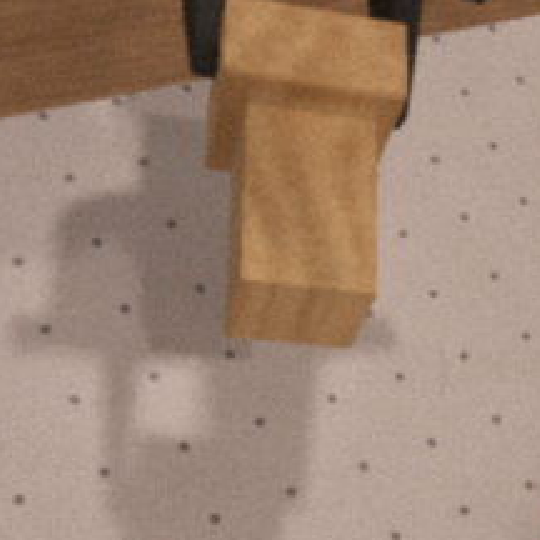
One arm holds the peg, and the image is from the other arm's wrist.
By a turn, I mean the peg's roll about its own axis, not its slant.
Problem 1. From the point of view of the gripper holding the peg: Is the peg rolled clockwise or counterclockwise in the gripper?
clockwise

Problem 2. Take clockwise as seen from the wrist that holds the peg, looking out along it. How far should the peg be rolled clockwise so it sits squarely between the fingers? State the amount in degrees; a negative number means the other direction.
-11

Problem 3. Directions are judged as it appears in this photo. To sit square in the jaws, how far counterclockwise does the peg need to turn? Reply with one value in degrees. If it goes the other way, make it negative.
-11
